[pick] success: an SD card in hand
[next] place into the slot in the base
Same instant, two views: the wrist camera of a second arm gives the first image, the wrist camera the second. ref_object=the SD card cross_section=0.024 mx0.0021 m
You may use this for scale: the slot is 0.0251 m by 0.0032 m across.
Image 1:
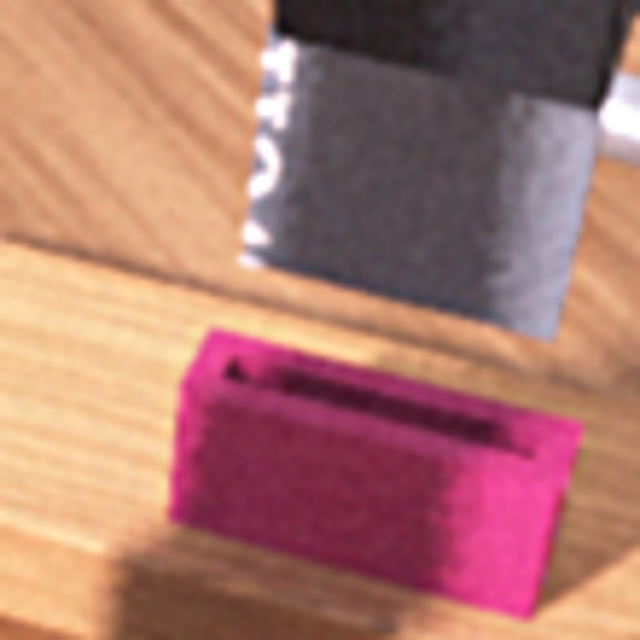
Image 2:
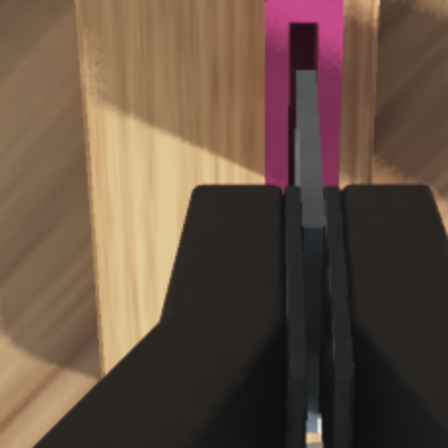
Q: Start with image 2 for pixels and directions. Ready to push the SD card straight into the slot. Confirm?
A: Yes. It's lined up and straight, so push it straight in.
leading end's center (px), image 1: (398, 296)
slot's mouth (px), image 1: (381, 405)
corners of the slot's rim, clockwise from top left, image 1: (233, 353), (543, 434), (534, 459), (220, 376)
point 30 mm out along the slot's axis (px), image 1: (436, 70)
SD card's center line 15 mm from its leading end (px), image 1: (427, 125)
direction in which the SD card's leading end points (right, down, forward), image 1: [-0.08, 0.75, 0.65]
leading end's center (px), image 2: (304, 167)
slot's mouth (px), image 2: (302, 122)
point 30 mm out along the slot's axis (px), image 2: (308, 263)
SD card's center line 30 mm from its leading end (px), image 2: (310, 323)
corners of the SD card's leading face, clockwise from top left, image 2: (296, 68), (316, 68), (312, 259), (293, 259)
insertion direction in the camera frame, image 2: [0.00, -0.56, 0.83]
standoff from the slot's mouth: 10 mm
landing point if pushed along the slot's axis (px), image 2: (302, 123)
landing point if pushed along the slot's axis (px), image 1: (380, 405)
